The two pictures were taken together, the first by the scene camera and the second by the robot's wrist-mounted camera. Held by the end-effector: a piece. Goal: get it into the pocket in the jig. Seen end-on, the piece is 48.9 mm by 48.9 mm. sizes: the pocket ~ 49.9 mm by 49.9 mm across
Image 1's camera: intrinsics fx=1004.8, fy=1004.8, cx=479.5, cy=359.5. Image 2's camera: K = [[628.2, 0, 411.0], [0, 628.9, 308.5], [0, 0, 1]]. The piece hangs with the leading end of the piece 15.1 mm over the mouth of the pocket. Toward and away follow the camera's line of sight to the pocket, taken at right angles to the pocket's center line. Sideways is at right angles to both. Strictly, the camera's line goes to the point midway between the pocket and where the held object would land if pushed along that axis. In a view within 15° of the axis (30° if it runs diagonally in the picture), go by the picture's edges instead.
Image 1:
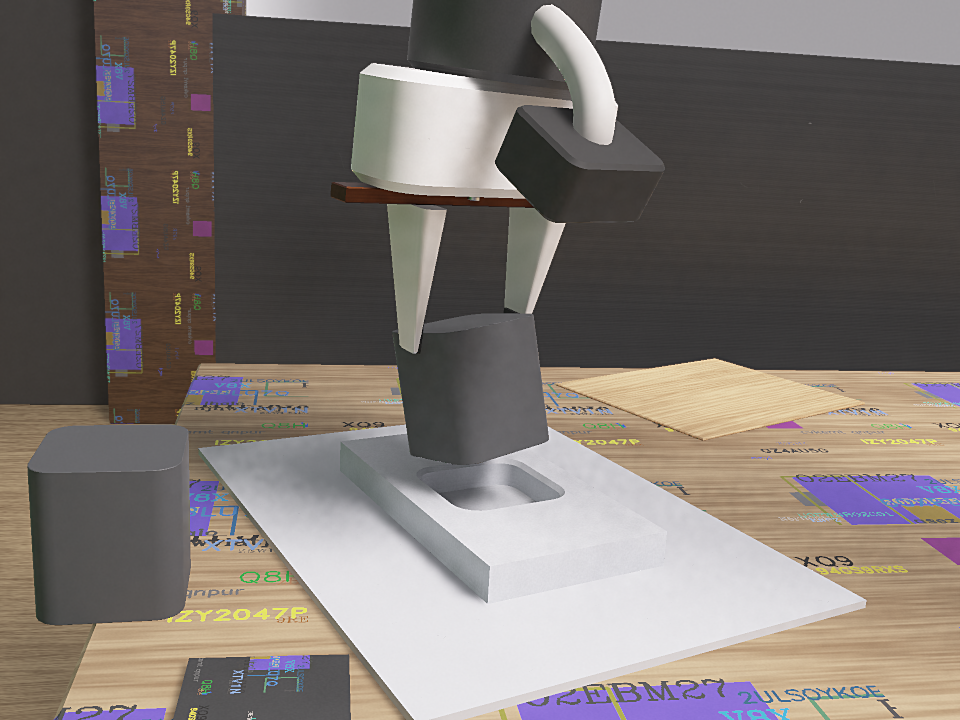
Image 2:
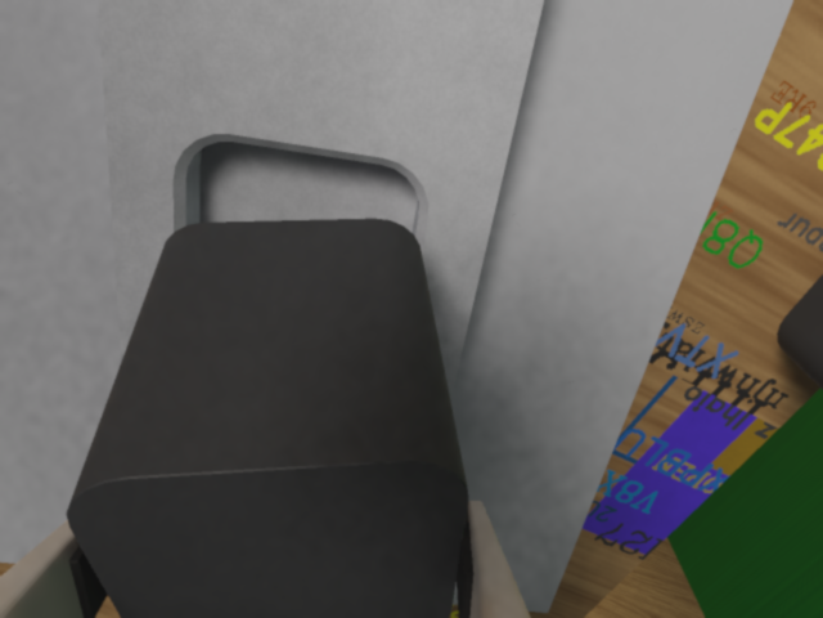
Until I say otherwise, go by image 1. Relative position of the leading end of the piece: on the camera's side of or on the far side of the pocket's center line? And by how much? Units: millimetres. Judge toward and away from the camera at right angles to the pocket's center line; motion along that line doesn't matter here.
Far side, 2.9 mm
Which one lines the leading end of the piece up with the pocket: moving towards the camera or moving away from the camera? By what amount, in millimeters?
Towards, 2.9 mm
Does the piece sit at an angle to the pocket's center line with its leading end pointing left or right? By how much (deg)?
Right, 10.9°
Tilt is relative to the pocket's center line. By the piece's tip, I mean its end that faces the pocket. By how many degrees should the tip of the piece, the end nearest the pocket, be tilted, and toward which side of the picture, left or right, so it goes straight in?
10.9° to the left
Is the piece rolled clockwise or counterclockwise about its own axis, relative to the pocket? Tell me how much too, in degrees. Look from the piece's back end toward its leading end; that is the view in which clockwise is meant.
Counterclockwise, 7.9°
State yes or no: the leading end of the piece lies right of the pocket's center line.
No
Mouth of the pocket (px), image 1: (489, 482)
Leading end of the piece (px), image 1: (479, 446)
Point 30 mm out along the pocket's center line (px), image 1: (493, 416)
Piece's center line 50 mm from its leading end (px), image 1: (463, 333)
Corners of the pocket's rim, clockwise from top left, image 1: (413, 470), (509, 457), (569, 494), (466, 511)
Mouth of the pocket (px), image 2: (297, 266)
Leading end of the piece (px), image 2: (301, 322)
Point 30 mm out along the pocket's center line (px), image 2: (273, 334)
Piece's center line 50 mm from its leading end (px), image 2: (288, 546)
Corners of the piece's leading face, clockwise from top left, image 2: (151, 222), (424, 216), (414, 397), (200, 408)
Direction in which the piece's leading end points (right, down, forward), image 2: [-0.10, -0.63, 0.77]
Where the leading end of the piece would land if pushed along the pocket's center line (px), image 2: (310, 289)
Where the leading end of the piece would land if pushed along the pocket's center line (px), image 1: (477, 479)
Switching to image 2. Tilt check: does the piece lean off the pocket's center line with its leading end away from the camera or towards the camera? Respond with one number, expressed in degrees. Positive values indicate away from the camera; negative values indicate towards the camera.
-9.1
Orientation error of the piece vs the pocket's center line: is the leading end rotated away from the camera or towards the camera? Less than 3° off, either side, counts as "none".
Towards
